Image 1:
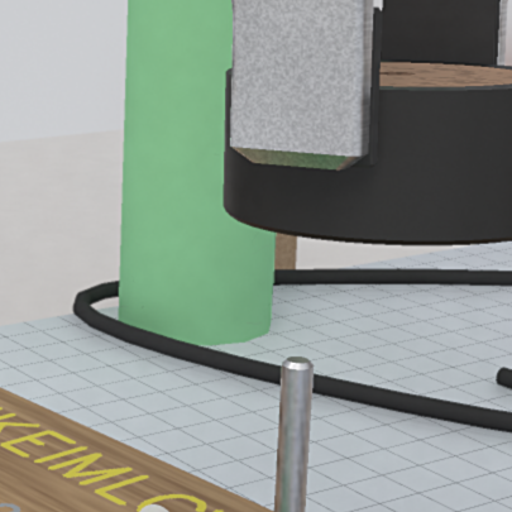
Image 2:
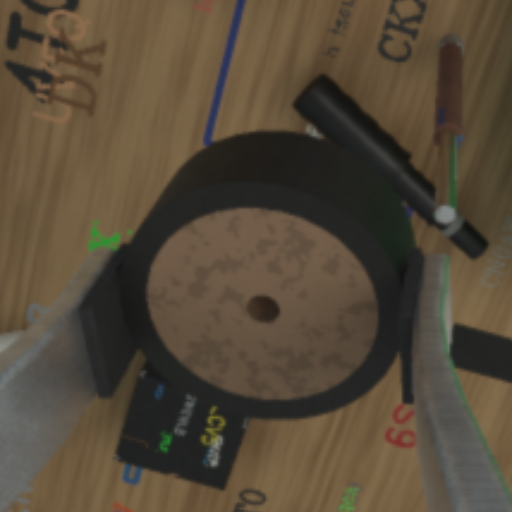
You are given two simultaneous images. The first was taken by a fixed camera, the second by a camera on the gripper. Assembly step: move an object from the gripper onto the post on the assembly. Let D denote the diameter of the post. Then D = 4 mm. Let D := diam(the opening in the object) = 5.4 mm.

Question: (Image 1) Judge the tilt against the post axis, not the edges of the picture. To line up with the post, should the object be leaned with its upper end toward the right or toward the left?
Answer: Its upper end should be leaned toward the right.
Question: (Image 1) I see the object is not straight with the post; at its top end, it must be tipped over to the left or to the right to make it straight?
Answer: It must be tipped to the right.
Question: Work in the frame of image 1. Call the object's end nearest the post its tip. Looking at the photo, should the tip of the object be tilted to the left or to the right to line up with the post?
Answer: To the left.
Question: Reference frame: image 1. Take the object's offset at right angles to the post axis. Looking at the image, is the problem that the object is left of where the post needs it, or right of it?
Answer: It's right of it.
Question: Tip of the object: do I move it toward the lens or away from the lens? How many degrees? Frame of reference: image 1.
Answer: Away from the lens, 4°
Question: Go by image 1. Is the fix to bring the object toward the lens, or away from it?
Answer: Toward the lens, 25.5 mm.
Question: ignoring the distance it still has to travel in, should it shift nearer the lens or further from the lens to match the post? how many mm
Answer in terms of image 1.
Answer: nearer the lens, 25.5 mm
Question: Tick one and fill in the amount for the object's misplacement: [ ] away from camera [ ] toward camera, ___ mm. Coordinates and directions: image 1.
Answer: Away from camera, 25.5 mm
